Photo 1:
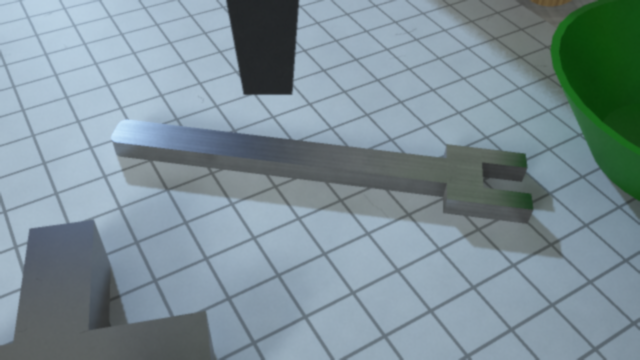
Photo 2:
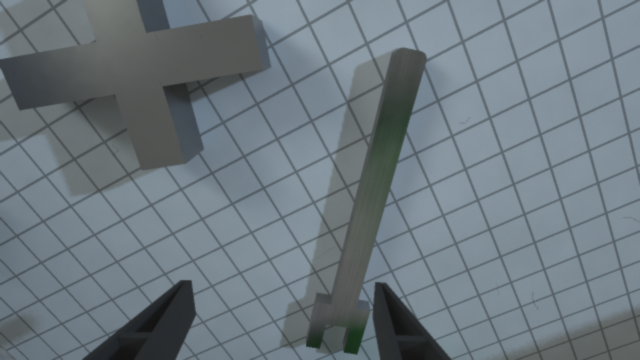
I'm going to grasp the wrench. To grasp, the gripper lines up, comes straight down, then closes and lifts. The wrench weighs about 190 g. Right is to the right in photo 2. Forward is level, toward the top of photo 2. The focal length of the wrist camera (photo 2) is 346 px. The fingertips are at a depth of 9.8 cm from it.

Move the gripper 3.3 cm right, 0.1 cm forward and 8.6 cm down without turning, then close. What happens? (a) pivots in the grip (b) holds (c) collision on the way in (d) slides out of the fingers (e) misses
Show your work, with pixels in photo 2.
Open fingertips: (315, 186) and (414, 187)
Their height above the table: 0.4 cm
Way in: clear.
The fingers overlap it by 0.4 cm from their tips.
Width at the pads: 1.5 cm
Once gripped, the pads press on it about 5° from head-on.
Weight: about 190 g
Center of mass: (361, 233), 2.7 cm horizontally from the middle of where it's gripped
The pads can hold that.
Answer: b
